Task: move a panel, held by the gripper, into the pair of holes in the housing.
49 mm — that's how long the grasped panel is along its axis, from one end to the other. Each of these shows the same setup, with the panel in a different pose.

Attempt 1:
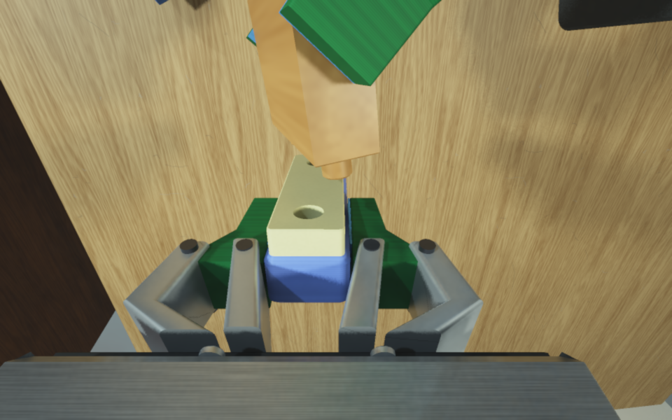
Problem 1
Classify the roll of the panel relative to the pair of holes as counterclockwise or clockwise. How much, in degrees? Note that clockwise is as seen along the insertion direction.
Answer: Counterclockwise, 19°
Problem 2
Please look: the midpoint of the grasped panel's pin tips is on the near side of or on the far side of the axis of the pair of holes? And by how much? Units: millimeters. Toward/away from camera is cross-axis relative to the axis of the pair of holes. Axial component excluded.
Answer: Far side, 2.8 mm
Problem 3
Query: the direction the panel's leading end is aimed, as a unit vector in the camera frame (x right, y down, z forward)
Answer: [0.12, 0.88, 0.45]
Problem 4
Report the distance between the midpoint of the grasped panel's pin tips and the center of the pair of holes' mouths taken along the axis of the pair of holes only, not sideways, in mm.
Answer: 8.2 mm

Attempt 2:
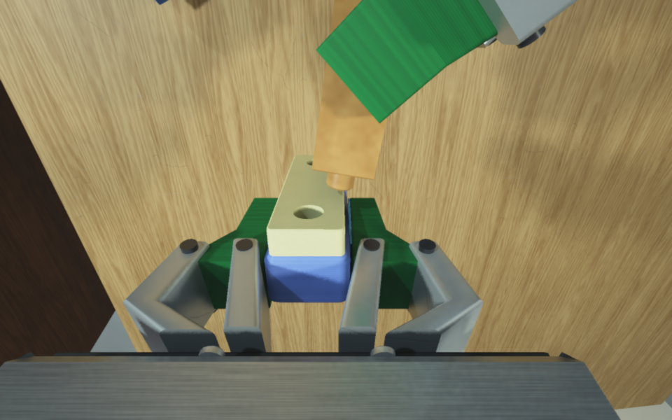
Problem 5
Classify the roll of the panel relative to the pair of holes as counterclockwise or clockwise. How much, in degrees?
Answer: Clockwise, 2°
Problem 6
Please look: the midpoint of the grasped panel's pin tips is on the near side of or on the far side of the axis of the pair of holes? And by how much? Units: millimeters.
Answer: Far side, 10.5 mm
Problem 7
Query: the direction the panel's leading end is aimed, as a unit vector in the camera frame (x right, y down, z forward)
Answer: [-0.16, 0.90, 0.41]
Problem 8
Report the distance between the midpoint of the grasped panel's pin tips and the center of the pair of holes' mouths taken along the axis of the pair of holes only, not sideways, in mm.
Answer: 1.9 mm
